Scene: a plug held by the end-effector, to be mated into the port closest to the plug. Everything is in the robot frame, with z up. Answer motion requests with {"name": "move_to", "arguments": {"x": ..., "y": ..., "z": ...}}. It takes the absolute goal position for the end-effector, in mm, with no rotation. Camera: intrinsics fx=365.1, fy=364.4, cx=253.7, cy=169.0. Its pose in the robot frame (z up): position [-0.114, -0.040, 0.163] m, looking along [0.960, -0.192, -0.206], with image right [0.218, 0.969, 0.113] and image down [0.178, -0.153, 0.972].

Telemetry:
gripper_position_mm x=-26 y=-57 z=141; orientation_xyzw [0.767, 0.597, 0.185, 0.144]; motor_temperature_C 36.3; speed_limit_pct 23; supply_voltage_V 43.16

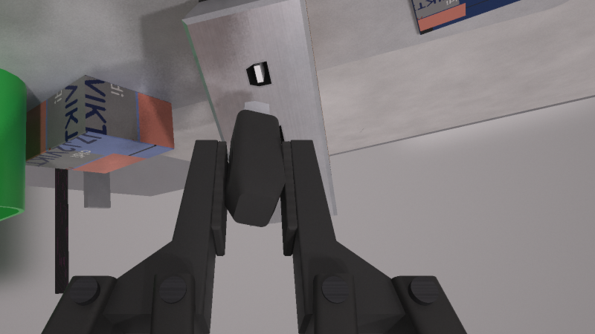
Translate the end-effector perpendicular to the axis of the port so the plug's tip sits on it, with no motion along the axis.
{"name": "move_to", "arguments": {"x": -28, "y": -57, "z": 139}}

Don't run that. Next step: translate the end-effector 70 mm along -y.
{"name": "move_to", "arguments": {"x": -26, "y": -127, "z": 141}}
